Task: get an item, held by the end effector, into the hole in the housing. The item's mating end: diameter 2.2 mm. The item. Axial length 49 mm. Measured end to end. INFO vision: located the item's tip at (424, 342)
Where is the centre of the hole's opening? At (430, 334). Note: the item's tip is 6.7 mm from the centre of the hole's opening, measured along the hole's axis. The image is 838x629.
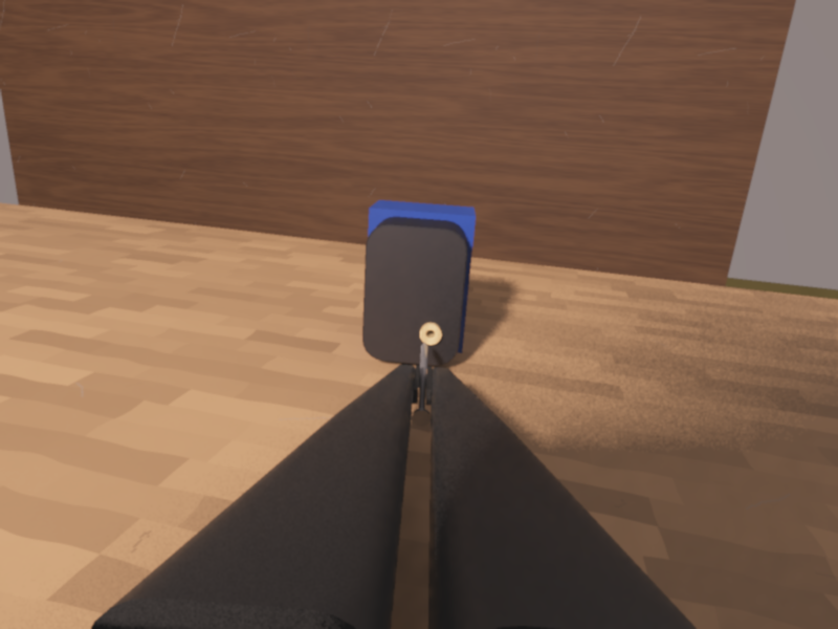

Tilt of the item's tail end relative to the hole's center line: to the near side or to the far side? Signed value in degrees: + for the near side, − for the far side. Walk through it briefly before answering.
If it were straight, the item would be seen about 22° from end-on
It's seen about 24° from end-on
Its tail end leans 24 - 22 = 2° to the far side, so its tip points to the near side
=> -2

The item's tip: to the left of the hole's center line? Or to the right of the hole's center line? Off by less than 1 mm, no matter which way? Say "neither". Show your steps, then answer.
Tip at (424, 342), hole at (430, 334)
Gap along the axis ≈ 6.7 mm
Pushed straight in, it lands at (425, 335)
Its miss has a component of 4.5 px left
Scale that way ≈ 2.79 px/mm
Offset = 4.5 / 2.79 = 1.6 mm
=> Left

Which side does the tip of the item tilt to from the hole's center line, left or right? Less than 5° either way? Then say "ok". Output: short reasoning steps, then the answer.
Tip at (424, 342)
30 mm back along its center line: (422, 384)
If it were straight, that would be at (418, 380)
The difference has a component of 5.0 px right
At about 3.41 px/mm, that's 5.0 / 3.41 = 1.5 mm
Its tail end leans asin(1.5 / 30) = 3° that way, so its tip points left
=> ok

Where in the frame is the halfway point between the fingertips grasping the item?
(423, 372)

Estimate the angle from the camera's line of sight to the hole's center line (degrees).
21°

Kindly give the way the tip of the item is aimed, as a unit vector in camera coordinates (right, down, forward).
[0.02, -0.34, 0.94]

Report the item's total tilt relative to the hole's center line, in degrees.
3°
